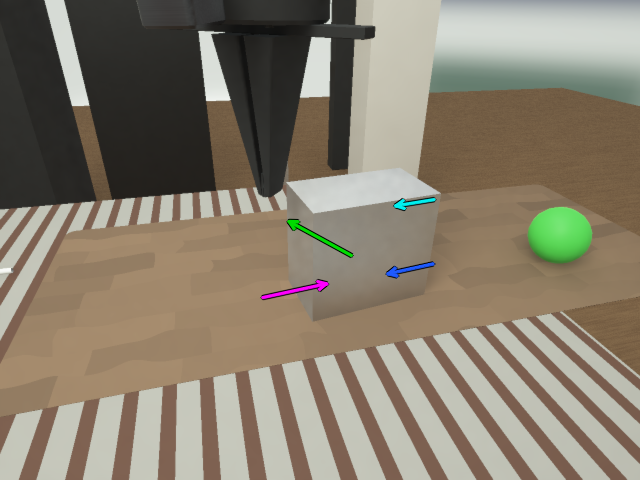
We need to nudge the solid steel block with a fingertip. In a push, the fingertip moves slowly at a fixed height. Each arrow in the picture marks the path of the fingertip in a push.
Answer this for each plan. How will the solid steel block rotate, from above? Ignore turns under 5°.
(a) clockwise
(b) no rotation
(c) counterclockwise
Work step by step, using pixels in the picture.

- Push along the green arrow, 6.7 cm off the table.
Center of mass: [358, 240]
Path: [351, 255] to [289, 221]
Looking along the push, its line passes 4.5 cm left of the center of mass.
Pushing on the left turns it clockwise.
Answer: a
